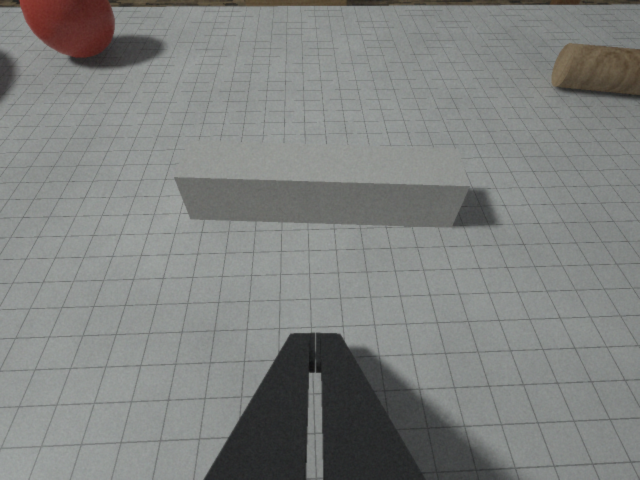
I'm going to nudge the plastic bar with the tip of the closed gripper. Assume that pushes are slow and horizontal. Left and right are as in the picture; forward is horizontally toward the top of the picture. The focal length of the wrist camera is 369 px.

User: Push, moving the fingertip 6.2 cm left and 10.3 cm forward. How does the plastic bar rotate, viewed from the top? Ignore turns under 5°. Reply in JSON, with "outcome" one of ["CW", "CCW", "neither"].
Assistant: {"outcome": "CW"}

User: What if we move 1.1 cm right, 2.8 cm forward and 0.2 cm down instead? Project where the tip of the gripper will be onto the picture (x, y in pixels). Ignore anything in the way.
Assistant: (344, 273)
